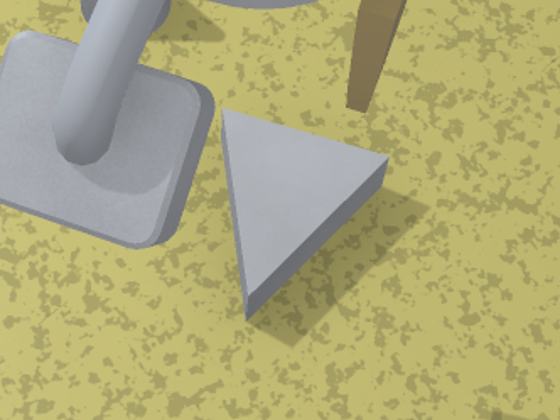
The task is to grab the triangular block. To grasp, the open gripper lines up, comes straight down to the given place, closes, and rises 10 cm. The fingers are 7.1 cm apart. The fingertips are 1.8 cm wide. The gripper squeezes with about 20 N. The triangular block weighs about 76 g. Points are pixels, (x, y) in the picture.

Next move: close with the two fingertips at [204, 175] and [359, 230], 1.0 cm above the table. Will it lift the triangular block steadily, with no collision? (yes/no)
yes
